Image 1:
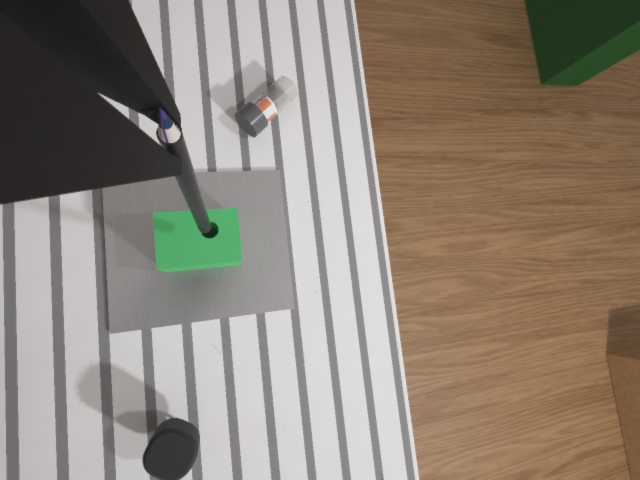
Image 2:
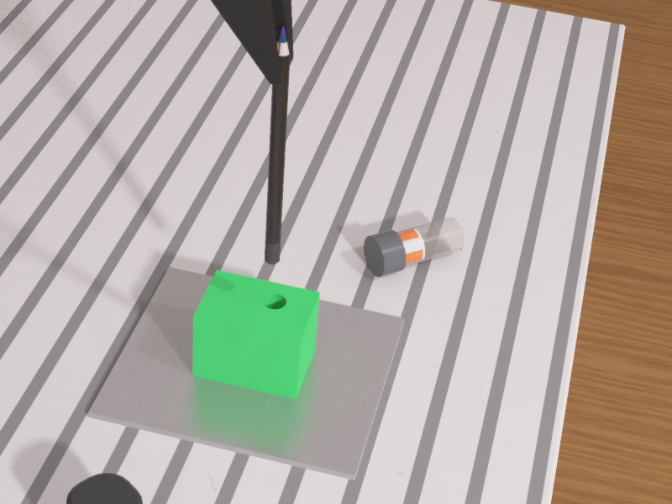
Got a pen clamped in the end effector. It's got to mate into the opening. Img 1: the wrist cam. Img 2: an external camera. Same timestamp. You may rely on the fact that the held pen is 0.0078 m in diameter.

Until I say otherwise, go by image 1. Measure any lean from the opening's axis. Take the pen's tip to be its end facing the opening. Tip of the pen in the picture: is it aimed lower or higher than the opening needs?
lower
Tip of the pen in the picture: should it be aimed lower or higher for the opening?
higher
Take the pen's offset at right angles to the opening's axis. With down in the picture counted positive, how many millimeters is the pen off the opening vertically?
3 mm
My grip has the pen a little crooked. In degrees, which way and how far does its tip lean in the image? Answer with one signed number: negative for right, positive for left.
-2°
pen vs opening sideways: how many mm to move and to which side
1 mm, right
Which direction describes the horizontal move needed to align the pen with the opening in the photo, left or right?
Right
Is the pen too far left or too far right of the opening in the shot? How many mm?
Left, 1 mm
